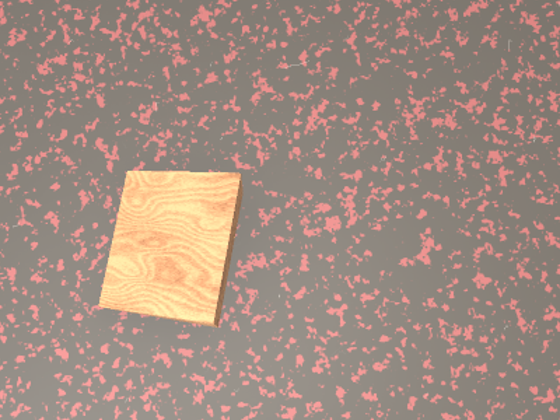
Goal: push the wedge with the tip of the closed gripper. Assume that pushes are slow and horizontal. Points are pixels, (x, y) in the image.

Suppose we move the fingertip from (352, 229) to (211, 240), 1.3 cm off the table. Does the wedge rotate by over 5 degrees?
No
